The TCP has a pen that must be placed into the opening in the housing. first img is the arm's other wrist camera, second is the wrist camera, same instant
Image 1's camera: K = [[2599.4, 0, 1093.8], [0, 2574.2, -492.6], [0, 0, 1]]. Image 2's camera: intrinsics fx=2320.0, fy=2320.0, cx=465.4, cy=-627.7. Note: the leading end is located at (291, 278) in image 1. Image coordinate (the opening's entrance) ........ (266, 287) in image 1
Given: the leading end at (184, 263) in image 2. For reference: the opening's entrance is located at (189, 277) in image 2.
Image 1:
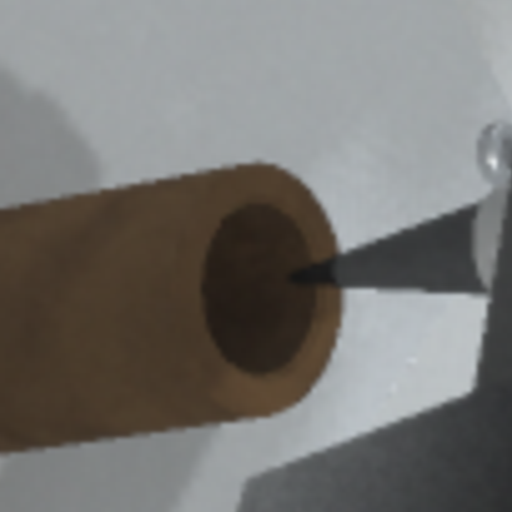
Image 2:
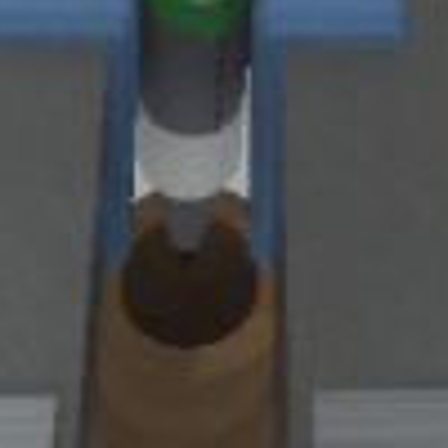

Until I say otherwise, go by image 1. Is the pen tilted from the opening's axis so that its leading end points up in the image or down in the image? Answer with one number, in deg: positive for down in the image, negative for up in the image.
0

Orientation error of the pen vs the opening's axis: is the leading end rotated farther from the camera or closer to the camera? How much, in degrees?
0°
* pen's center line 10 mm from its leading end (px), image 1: (425, 257)
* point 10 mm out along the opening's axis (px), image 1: (397, 265)
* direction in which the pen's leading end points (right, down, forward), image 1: [-0.91, 0.23, 0.35]
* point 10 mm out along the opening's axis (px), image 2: (192, 211)
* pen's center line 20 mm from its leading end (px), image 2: (191, 122)
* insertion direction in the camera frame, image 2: [-0.10, 0.74, 0.67]
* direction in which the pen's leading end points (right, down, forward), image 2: [-0.10, 0.74, 0.67]
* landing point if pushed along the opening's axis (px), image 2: (183, 278)
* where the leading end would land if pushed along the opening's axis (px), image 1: (262, 283)
